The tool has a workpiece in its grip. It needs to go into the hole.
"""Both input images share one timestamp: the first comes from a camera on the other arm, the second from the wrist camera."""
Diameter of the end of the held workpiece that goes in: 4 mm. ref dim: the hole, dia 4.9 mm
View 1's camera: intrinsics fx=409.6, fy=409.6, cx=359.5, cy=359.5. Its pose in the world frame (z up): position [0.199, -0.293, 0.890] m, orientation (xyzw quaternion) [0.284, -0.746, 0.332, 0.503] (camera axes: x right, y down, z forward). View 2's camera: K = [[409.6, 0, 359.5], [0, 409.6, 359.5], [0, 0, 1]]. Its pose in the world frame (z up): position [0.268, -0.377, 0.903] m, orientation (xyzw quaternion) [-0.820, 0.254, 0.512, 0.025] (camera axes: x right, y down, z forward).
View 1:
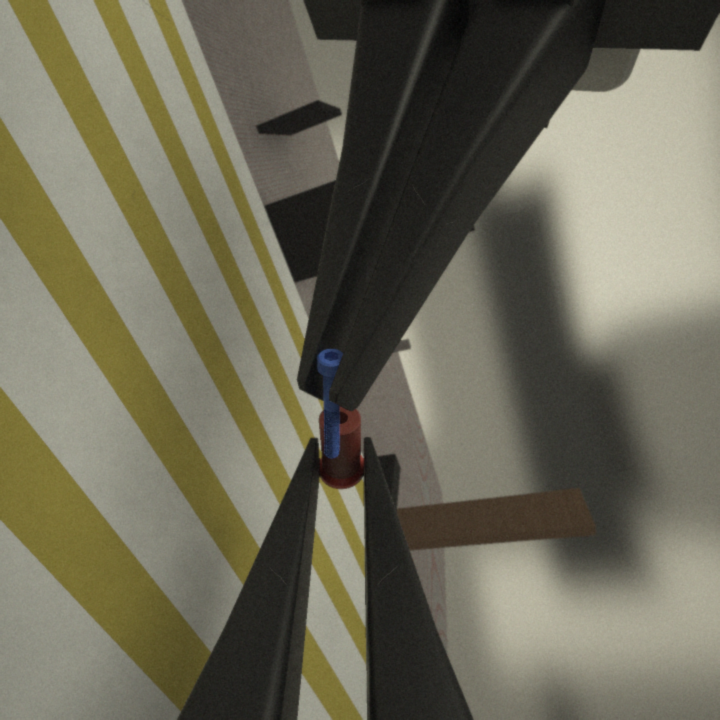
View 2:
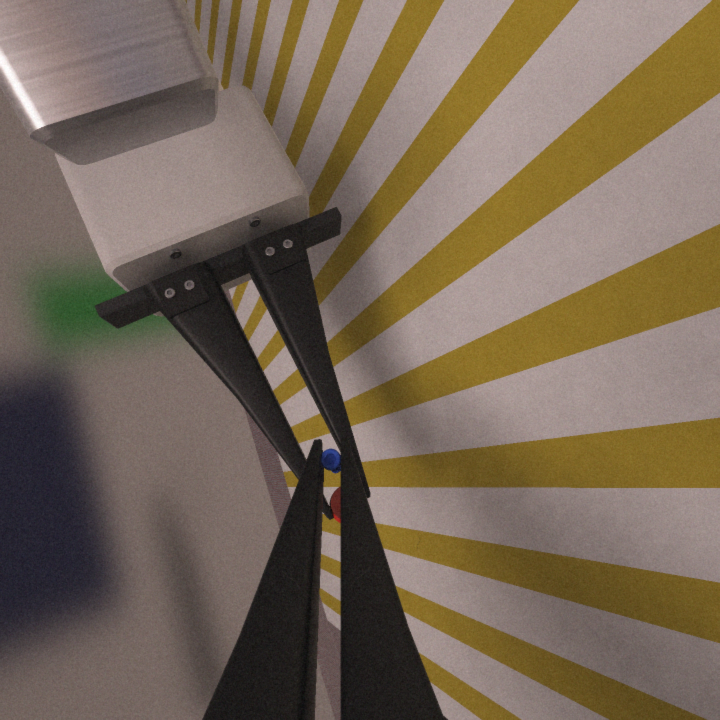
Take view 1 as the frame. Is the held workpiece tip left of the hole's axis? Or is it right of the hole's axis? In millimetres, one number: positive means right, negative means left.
-2.7

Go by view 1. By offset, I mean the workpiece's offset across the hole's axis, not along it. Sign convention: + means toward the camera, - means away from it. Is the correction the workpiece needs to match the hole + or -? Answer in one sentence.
The correction is -.

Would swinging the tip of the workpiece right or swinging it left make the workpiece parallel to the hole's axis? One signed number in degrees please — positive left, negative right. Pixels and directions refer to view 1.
-2
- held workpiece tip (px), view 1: [331, 452]
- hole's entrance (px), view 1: [339, 417]
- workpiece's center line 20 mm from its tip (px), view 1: [331, 399]
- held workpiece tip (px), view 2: [335, 468]
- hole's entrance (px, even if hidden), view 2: [347, 502]
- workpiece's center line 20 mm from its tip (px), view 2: [332, 463]
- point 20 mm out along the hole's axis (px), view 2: [347, 499]
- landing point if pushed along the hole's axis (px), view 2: [335, 468]
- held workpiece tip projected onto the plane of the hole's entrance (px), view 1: [331, 453]
